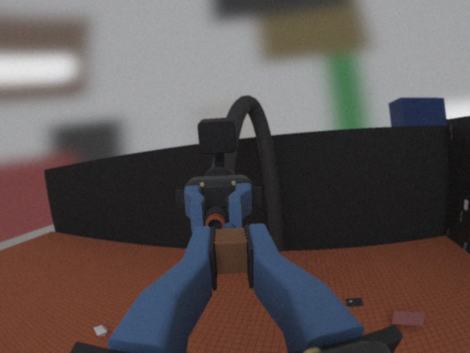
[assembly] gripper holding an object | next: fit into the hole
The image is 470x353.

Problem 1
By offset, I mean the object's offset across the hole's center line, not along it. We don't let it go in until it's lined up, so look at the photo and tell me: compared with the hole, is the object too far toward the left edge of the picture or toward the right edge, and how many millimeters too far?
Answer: Toward the right edge, 9.3 mm
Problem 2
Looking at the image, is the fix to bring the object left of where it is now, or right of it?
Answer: The fix is to bring it left.
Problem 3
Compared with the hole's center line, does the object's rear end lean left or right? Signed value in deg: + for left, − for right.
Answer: 0
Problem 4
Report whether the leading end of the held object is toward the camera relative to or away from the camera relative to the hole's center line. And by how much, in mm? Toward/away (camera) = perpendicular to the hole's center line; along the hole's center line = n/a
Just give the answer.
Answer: toward, 1.2 mm
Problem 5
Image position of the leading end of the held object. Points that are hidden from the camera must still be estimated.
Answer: [229, 228]
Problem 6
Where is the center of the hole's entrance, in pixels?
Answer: [215, 226]
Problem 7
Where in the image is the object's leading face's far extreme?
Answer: [229, 233]
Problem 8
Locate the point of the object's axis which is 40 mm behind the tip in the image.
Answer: [231, 254]
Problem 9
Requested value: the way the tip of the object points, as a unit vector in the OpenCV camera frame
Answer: [-0.05, -0.11, 0.99]
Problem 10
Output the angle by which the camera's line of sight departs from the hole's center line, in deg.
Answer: 18°
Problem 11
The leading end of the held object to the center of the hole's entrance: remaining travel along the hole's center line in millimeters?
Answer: 7.0 mm
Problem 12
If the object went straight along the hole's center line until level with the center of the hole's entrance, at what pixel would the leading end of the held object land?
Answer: [229, 224]
